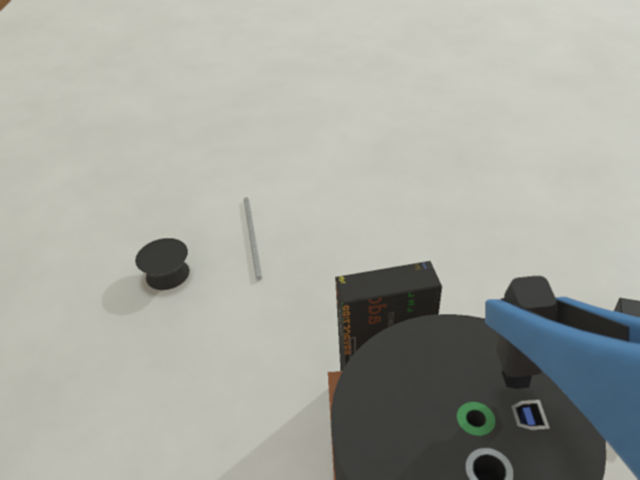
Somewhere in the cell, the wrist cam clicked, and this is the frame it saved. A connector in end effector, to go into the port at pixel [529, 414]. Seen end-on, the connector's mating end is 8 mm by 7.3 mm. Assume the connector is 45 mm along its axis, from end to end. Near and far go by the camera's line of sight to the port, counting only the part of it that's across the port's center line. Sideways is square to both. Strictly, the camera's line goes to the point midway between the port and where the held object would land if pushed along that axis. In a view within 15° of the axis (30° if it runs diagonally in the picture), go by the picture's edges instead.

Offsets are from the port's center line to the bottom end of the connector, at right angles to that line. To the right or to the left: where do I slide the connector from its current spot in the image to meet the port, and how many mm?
To the right, 7.8 mm

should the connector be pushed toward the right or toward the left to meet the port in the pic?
toward the right

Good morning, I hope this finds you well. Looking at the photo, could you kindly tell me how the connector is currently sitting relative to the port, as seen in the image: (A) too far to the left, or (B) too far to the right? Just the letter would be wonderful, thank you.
A

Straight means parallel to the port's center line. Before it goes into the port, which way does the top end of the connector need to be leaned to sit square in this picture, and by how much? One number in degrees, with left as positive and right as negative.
-2.1°

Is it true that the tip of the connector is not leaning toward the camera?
Yes

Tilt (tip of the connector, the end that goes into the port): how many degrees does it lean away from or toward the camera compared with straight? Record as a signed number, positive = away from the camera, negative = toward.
2.0°

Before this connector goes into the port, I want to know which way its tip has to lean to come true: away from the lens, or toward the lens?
Toward the lens

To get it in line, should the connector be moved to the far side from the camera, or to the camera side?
To the camera side, 6.2 mm.

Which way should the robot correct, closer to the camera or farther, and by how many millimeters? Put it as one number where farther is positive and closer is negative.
-6.2 mm

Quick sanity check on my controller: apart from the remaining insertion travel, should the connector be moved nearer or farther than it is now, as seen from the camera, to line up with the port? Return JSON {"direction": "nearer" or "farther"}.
{"direction": "nearer"}
